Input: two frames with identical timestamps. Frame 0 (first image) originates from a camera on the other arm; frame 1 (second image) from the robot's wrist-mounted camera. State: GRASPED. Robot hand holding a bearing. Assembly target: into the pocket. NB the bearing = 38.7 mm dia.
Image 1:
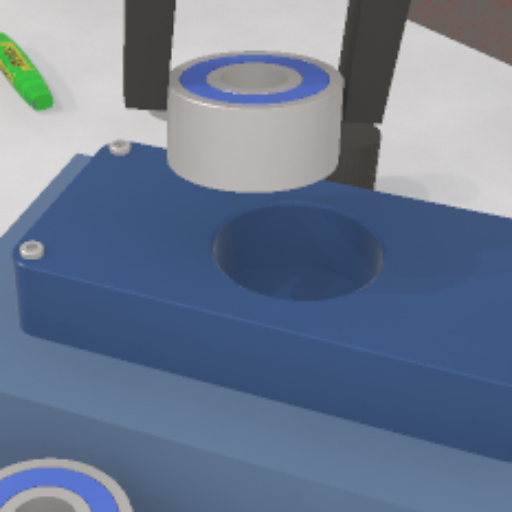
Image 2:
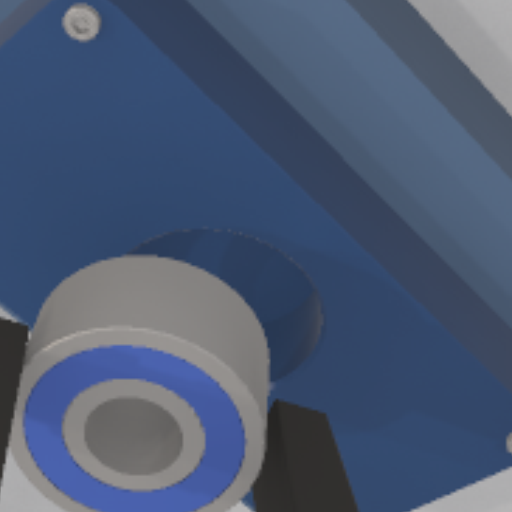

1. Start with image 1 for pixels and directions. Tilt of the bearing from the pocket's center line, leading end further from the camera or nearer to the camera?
nearer
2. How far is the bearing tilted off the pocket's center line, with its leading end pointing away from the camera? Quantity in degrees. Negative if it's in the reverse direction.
-8
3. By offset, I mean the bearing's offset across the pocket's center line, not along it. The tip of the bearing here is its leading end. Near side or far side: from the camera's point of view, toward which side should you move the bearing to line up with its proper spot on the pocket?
Near side
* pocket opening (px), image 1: (297,247)
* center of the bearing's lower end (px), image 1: (252,157)
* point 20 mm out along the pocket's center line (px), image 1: (304,174)
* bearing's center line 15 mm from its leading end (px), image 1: (253,93)
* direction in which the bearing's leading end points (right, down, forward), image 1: [0.03, 0.85, 0.52]
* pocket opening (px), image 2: (213,317)
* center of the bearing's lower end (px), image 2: (149,357)
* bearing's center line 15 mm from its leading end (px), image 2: (136,420)
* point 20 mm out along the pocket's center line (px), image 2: (199,400)
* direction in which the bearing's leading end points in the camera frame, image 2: [0.11, -0.44, 0.89]
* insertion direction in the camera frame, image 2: [0.15, -0.55, 0.82]
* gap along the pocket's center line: 21.0 mm
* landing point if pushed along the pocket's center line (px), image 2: (169,272)
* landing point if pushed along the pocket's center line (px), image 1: (248,233)
